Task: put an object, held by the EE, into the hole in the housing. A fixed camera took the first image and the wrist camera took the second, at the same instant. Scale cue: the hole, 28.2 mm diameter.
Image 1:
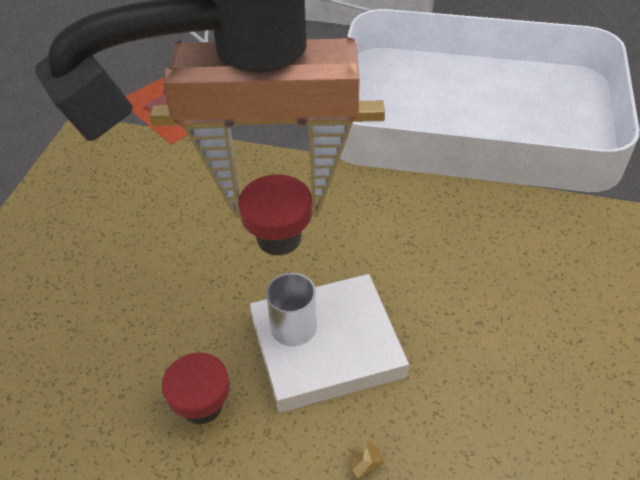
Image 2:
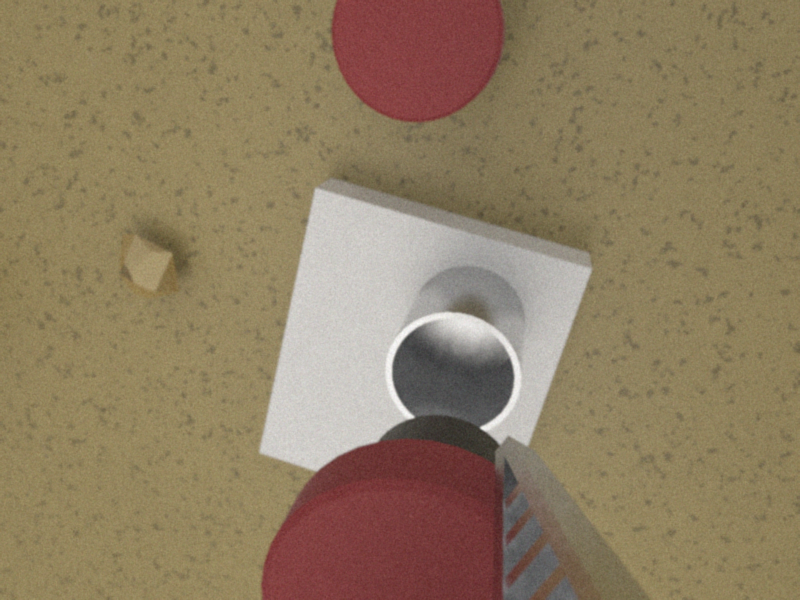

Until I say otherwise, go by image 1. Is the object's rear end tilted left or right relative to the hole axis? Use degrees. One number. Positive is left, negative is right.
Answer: 0
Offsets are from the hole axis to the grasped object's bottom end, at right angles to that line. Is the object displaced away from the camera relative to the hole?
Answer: Yes
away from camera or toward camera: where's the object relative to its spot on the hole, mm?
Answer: away from camera, 2 mm
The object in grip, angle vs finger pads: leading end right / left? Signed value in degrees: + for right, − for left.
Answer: 0
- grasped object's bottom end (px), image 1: (279, 238)
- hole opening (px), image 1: (290, 292)
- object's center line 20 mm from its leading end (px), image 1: (276, 214)
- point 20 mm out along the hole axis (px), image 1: (289, 271)
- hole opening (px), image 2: (452, 376)
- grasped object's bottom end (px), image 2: (440, 483)
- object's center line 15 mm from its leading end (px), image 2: (426, 537)
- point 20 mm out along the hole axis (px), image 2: (440, 417)
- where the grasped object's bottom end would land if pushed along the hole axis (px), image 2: (468, 366)
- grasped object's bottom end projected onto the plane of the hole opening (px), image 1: (284, 290)
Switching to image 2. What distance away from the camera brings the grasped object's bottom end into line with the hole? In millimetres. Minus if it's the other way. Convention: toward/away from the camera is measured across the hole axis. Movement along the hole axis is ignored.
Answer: 3
